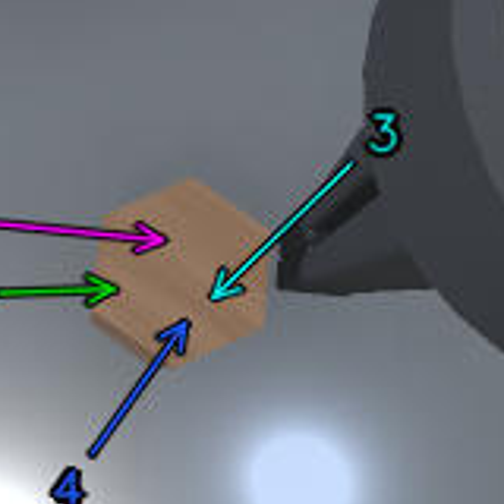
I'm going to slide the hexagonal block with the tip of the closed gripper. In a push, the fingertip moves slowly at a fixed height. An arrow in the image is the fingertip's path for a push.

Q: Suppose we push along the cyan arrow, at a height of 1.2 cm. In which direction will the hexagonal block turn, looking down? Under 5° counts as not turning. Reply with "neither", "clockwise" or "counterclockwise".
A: clockwise
